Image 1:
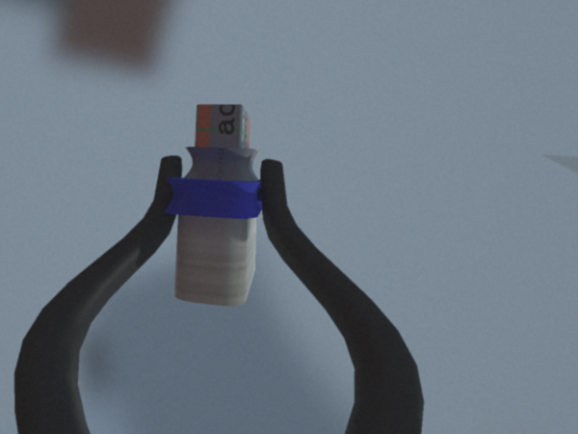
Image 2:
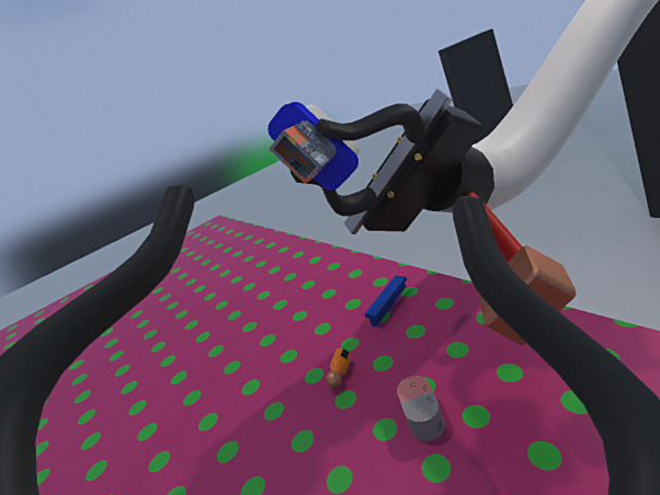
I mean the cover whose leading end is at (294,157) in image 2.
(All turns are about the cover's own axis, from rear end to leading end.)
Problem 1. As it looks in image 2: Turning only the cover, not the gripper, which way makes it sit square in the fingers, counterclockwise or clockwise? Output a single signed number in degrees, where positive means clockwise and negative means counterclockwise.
-10
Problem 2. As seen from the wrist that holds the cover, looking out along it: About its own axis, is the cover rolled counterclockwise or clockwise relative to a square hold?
counterclockwise
